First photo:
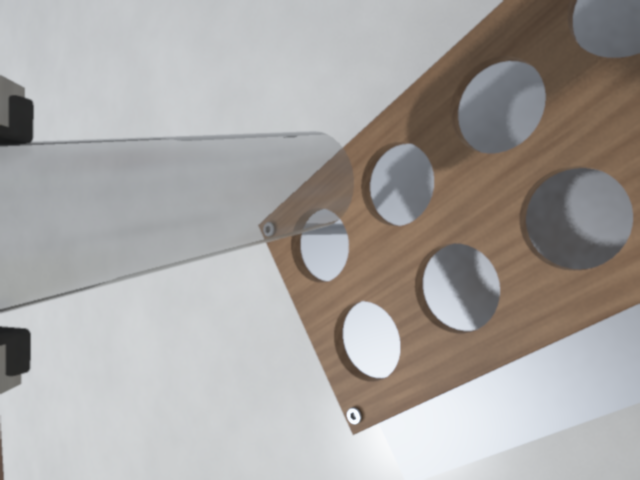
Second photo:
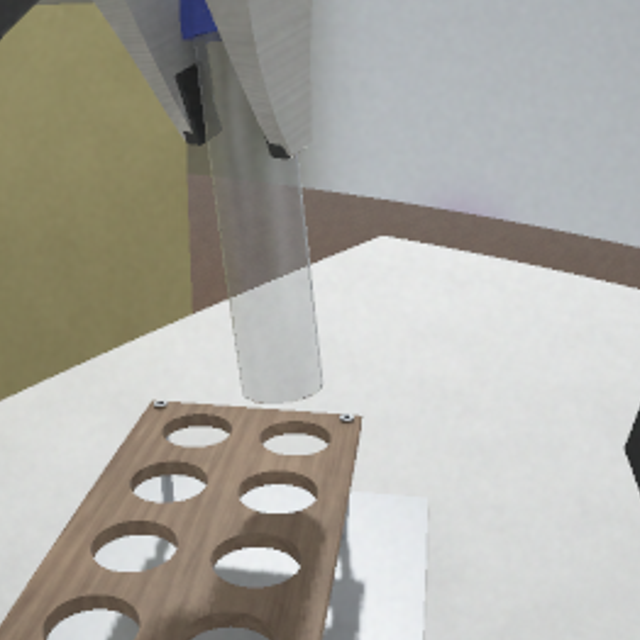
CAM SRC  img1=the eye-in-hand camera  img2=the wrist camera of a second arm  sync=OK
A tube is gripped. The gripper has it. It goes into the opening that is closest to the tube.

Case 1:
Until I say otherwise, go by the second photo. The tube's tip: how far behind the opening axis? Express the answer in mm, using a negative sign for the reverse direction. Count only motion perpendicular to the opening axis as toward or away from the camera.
3.2
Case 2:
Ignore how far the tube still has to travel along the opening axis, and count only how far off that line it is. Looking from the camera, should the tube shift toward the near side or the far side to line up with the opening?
Near side
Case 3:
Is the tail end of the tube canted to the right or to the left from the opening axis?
Left
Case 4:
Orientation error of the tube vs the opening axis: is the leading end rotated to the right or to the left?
Right
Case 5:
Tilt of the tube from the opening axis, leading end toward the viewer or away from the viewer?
Toward
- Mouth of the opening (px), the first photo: (395, 184)
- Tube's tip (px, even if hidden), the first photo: (317, 179)
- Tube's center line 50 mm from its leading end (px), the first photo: (153, 204)
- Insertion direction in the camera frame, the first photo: [0.63, -0.02, 0.78]
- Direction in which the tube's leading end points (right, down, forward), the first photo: [0.62, -0.18, 0.76]
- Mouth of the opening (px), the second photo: (278, 491)
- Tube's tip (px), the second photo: (283, 391)
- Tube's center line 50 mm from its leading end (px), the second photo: (262, 231)
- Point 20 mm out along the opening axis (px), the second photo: (277, 437)
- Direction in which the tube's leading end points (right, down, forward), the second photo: [0.12, 0.92, 0.37]
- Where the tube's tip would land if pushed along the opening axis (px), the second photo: (283, 486)
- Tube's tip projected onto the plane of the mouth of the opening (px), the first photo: (386, 187)
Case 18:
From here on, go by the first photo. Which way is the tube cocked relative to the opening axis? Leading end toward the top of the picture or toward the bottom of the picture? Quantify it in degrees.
Up, 9°
